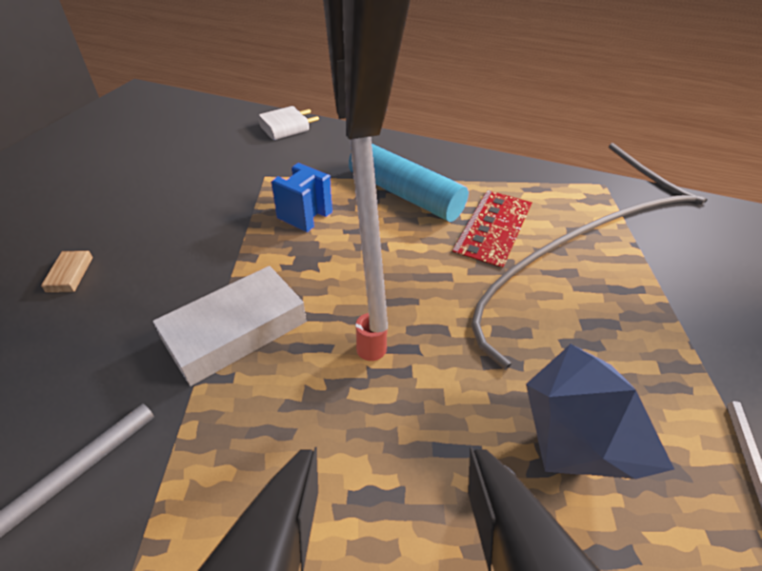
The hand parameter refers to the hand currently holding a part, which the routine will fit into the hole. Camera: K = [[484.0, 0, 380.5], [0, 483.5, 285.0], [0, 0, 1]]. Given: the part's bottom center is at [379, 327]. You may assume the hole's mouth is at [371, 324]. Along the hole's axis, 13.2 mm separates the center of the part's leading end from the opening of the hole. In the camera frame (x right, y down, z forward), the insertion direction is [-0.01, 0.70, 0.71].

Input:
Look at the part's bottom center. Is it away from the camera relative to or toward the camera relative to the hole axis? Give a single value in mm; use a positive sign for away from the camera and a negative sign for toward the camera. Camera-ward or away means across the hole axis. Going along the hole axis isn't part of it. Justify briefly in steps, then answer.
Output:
Bottom at [379, 327], hole at [371, 324]
Gap along the axis ≈ 13.2 mm
Pushed straight in, it lands at [378, 342]
Its miss has a component of 17.9 px toward the camera
Scale that way ≈ 1.32 px/mm
Offset = 17.9 / 1.32 = 13.6 mm
So: -13.6
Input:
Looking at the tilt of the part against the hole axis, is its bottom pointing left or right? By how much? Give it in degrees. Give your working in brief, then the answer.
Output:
Bottom at [379, 327]
50 mm back along its center line: [370, 244]
If it were straight, that would be at [380, 262]
The difference has a component of 9.5 px left
At about 2.0 px/mm, that's 9.5 / 2.0 = 4.8 mm
Its top leans asin(4.8 / 50) = 6° that way, so its bottom points right
So: 6° right
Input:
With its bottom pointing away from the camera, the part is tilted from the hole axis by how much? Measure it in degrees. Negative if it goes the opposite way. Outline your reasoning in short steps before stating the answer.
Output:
If it were straight, the part would be seen about 40° from end-on
It's seen about 59° from end-on
Its top leans 59 - 40 = 19° away from the camera, so its bottom points toward the camera
So: -19
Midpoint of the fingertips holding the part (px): [357, 125]
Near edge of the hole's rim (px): [371, 332]
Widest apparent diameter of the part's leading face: 18 px
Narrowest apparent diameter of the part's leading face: 9 px
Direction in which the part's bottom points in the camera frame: [0.08, 0.89, 0.44]
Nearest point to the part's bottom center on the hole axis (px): [371, 309]
